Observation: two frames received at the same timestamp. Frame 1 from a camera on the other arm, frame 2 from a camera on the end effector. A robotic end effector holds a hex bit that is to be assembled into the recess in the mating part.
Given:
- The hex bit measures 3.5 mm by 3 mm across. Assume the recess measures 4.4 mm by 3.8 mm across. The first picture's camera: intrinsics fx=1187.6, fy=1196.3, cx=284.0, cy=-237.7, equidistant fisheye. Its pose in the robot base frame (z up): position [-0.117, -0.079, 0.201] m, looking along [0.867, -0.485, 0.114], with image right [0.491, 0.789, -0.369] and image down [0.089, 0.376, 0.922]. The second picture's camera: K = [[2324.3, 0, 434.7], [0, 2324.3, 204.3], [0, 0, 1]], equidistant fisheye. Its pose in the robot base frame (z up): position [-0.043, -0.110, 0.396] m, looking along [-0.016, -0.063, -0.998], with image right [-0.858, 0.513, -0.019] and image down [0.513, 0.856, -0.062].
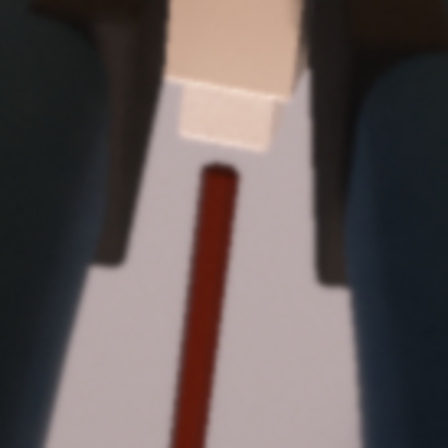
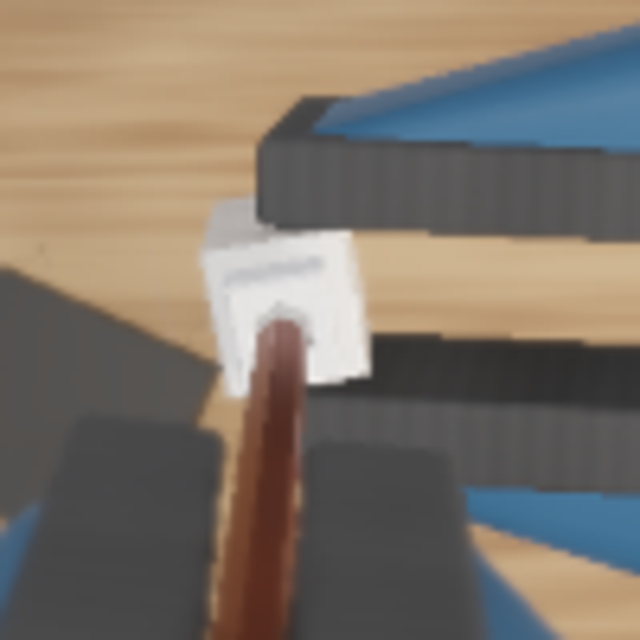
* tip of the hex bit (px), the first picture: (220, 168)
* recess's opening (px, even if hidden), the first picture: (231, 131)
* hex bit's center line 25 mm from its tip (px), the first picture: (191, 406)
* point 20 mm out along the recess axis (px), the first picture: (207, 332)
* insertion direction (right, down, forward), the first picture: [0.12, -0.99, -0.06]
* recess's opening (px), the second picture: (282, 334)
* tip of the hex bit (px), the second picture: (282, 340)
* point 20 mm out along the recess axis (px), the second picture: (274, 419)
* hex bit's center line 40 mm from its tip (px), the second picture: (260, 543)
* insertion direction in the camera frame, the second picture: [-0.04, -0.19, 0.98]
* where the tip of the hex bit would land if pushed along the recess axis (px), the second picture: (283, 326)
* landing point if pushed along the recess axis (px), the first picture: (225, 130)

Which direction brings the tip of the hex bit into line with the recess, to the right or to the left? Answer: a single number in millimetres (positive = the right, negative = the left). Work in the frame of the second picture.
-0.1

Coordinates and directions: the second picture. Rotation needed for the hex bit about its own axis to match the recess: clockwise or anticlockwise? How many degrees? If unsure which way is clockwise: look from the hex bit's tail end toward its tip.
Hard to tell from this view: somewhere between 14 degrees clockwise and 15 degrees anticlockwise. I'd look again from closer, or from another side.

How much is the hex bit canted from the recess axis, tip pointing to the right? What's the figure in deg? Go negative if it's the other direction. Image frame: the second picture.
0

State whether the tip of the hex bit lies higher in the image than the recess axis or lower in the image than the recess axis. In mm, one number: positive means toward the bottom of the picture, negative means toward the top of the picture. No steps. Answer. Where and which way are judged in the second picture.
-0.5
